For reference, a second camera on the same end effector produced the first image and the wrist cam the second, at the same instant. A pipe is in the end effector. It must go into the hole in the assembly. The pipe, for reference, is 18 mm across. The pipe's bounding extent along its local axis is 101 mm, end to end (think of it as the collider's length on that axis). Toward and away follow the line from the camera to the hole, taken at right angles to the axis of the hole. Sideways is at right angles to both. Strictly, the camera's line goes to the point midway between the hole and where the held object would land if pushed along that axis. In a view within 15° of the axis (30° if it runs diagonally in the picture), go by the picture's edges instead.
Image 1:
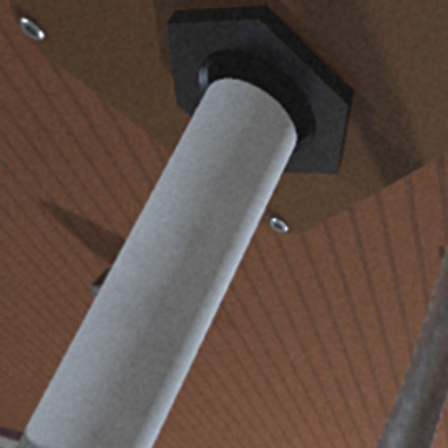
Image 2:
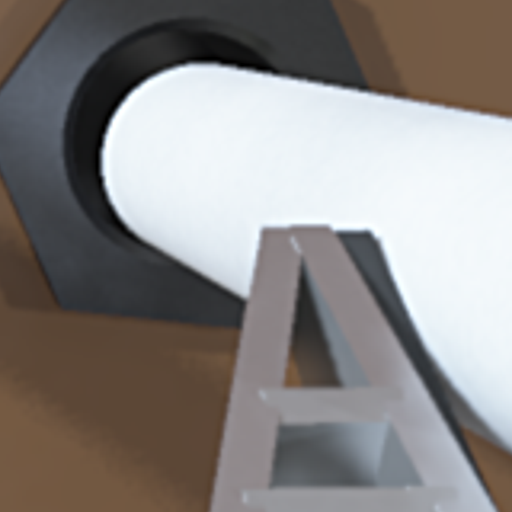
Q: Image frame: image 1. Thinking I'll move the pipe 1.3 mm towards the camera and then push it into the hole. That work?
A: No. That move goes the wrong way. Shift the pipe 1.3 mm away from the camera. Then slide it straight in.
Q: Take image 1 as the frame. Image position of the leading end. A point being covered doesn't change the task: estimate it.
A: (251, 119)
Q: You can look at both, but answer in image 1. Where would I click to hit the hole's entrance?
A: (258, 104)
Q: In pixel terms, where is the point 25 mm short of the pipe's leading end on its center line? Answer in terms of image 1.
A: (199, 223)
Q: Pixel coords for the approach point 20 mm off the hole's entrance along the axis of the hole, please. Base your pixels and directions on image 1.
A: (217, 184)
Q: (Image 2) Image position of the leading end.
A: (202, 161)
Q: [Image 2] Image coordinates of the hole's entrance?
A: (189, 142)
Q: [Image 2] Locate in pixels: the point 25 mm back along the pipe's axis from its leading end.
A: (275, 188)
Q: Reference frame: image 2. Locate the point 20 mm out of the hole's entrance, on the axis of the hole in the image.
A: (244, 161)
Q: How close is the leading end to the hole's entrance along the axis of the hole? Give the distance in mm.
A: 4.8 mm
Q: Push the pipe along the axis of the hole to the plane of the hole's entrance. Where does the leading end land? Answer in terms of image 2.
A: (189, 156)
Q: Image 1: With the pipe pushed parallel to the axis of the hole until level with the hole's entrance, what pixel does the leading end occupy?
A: (260, 101)
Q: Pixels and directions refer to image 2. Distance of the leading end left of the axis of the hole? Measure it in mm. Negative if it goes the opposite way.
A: -0.1
